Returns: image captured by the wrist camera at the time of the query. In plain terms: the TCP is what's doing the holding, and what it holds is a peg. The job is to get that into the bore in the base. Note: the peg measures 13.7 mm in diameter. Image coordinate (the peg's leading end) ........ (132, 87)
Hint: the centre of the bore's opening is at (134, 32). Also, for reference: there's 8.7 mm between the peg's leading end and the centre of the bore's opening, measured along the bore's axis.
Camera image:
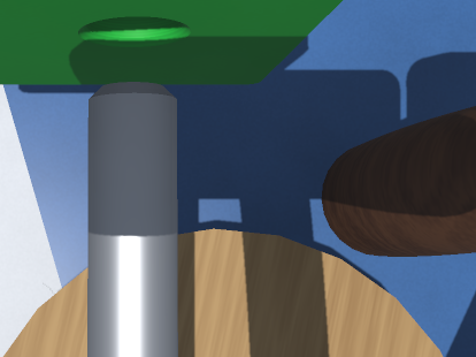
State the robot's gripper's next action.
It's lined up and straight, so slide it straight in.
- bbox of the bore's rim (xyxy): [86, 19, 183, 45]
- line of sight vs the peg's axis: 80.1°
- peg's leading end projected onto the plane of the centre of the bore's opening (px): (132, 32)
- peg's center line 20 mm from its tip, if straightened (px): (133, 216)
